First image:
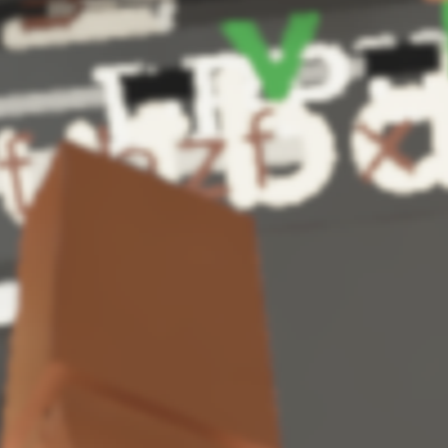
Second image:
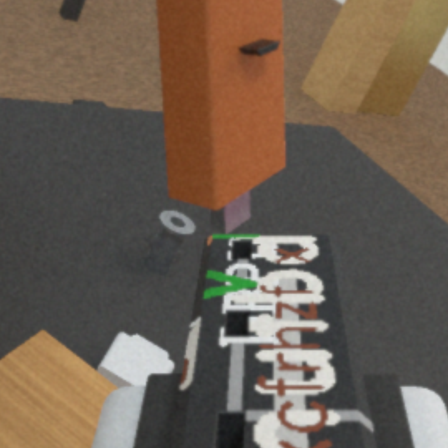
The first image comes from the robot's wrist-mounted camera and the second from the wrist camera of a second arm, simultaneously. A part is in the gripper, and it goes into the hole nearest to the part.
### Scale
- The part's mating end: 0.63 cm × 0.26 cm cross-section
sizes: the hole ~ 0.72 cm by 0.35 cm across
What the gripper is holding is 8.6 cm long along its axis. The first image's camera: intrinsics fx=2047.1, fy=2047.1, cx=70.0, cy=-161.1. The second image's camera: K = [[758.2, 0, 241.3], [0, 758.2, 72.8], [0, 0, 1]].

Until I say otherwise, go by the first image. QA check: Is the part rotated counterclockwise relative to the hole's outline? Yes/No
No
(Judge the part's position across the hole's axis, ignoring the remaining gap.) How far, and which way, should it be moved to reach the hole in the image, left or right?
1.9 mm right
